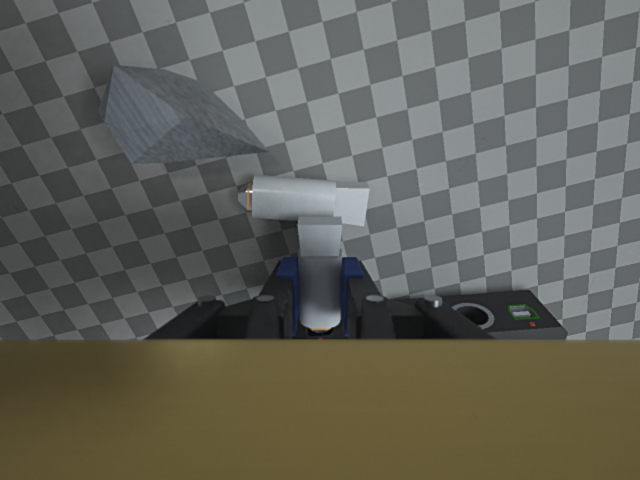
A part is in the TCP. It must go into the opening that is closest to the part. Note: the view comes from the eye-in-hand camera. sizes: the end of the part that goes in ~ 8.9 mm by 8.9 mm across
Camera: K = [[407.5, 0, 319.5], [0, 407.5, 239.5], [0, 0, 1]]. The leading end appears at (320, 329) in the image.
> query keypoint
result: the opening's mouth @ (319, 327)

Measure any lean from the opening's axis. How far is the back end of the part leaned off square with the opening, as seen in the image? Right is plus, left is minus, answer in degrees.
3.4°
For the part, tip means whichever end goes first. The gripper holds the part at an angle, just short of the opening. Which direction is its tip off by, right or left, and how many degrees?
Left, 3.4 degrees
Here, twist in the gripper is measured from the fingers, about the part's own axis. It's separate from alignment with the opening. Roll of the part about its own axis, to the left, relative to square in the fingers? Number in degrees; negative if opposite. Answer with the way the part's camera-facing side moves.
0.0
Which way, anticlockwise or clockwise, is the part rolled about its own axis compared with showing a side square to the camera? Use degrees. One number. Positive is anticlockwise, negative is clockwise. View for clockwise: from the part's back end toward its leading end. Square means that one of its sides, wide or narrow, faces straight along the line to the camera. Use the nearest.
0.0
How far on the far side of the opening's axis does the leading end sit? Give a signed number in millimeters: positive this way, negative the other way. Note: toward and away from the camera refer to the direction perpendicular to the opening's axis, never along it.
-1.9
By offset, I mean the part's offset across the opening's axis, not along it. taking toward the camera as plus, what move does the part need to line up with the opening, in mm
-1.9 mm
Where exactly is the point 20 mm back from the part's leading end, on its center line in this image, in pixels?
(320, 288)
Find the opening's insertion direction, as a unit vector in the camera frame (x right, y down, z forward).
[0.06, 0.89, 0.45]
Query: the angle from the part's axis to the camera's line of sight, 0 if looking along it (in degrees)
50.9°
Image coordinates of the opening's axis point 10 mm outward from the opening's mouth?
(318, 307)
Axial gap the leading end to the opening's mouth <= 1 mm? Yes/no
yes
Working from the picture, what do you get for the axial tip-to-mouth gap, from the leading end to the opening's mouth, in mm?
0.3 mm
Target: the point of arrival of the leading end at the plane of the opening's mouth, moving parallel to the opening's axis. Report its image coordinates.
(320, 329)
